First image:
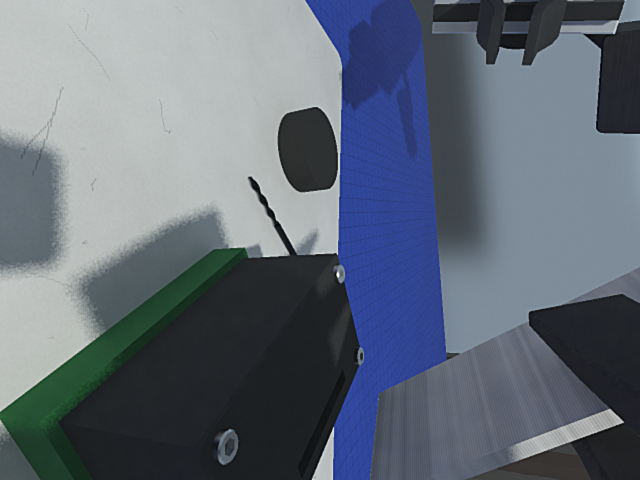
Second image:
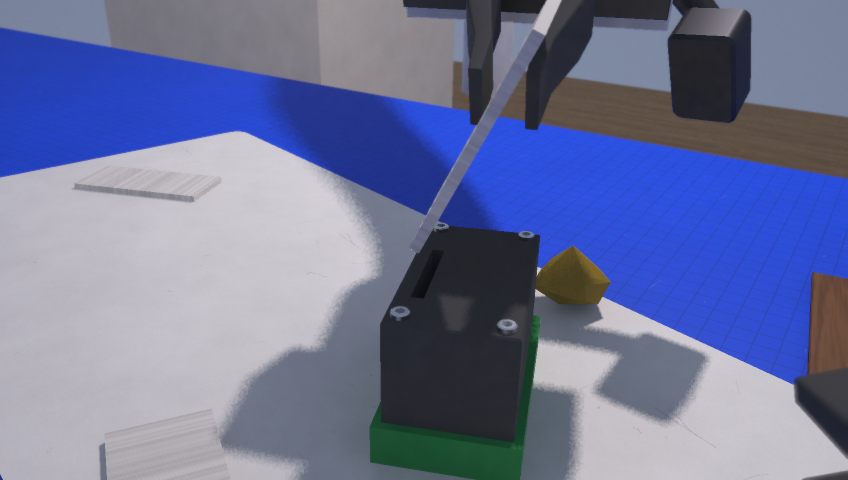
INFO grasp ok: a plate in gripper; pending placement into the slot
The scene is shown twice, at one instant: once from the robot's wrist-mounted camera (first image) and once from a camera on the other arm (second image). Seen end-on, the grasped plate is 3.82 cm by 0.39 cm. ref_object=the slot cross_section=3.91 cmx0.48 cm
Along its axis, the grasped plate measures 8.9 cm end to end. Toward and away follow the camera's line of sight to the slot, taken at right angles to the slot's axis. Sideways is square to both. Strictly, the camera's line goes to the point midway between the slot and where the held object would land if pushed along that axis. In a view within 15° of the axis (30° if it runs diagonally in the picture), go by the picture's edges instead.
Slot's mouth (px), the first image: (324, 417)
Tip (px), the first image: (377, 443)
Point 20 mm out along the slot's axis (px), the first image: (387, 425)
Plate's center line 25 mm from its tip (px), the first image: (456, 409)
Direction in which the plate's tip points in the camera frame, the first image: [-0.77, 0.53, 0.35]
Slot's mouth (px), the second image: (428, 272)
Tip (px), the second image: (429, 221)
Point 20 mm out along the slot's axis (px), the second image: (429, 223)
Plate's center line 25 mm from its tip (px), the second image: (457, 171)
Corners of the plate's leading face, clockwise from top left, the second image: (438, 191), (447, 196), (418, 253), (408, 248)
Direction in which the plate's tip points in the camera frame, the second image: [-0.39, 0.67, 0.63]
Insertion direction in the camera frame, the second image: [-0.01, 0.90, 0.43]
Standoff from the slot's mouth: 18 mm
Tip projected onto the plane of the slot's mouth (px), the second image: (428, 265)
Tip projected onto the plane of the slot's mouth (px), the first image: (319, 434)
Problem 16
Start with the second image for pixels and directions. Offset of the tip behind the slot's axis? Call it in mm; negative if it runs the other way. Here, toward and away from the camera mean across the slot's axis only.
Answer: 6
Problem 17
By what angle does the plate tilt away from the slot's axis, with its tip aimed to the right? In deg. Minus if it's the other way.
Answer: -22.4
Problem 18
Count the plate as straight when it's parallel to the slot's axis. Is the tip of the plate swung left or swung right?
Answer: It's swung left.
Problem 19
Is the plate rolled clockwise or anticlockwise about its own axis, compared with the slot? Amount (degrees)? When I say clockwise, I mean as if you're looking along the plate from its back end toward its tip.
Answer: 2.3° clockwise
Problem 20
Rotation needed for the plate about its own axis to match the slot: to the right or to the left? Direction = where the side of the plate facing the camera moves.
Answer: Right
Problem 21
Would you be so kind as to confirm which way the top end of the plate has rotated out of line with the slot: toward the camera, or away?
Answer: Toward
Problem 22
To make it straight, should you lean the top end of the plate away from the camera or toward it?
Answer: away
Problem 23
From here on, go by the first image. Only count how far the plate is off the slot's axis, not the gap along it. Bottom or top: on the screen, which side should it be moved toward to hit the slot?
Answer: top
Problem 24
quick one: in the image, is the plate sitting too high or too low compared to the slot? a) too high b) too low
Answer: b
